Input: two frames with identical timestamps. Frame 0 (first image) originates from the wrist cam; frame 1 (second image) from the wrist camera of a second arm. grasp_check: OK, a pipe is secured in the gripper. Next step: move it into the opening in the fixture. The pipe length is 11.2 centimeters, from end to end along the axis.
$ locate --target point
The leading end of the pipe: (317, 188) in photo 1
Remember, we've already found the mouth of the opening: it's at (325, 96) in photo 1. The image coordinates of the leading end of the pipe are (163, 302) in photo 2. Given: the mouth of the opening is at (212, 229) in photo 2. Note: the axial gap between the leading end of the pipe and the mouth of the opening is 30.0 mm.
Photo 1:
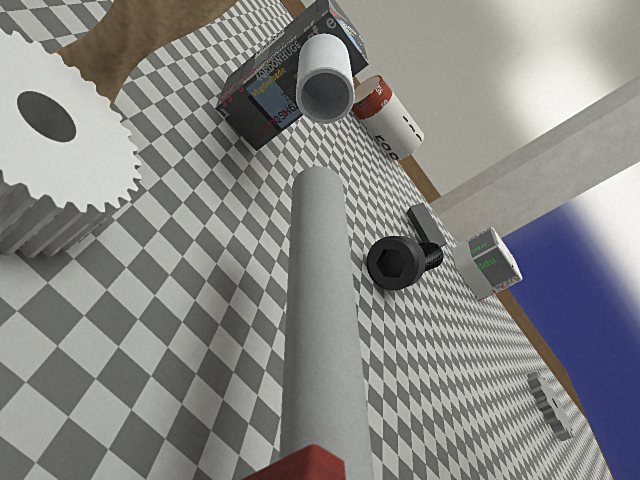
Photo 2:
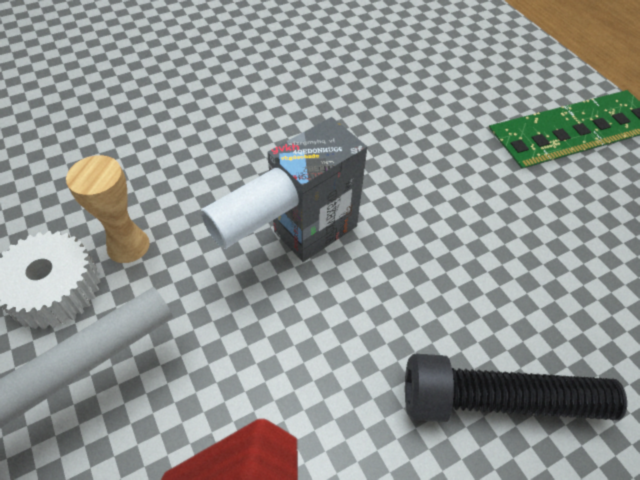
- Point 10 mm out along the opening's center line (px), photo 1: (325, 110)
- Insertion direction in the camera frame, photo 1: [-0.01, -0.60, 0.80]
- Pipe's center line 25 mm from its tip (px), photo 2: (101, 340)
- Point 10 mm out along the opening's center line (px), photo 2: (190, 242)
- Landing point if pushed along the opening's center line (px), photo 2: (229, 261)
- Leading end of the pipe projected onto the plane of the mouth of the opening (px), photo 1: (317, 140)

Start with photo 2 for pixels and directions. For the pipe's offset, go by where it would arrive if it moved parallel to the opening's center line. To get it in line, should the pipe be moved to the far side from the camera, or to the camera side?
To the camera side, 3.6 mm.

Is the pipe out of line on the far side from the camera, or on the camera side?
On the far side from the camera, 3.6 mm.

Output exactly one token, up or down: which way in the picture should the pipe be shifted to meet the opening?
up

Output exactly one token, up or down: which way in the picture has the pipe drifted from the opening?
down
